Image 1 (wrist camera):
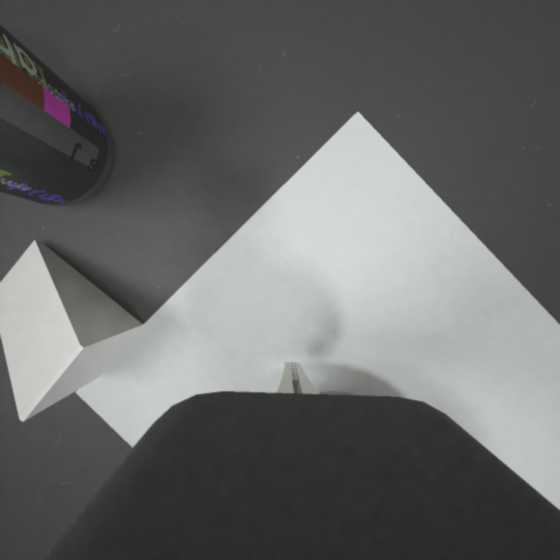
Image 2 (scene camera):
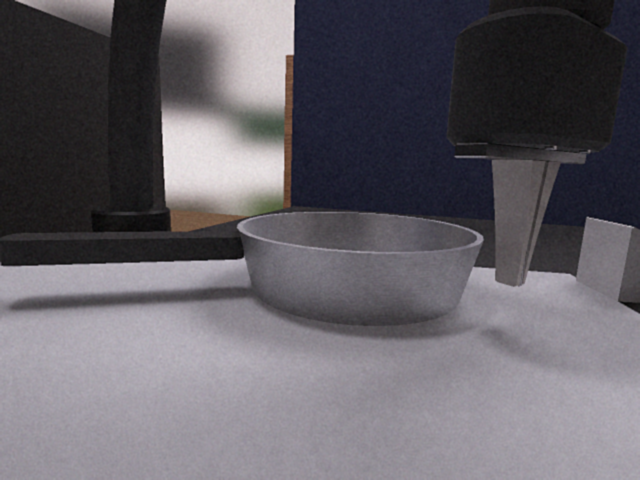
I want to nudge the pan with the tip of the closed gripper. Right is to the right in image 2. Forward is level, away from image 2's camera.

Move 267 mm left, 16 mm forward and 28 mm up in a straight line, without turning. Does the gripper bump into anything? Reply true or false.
true
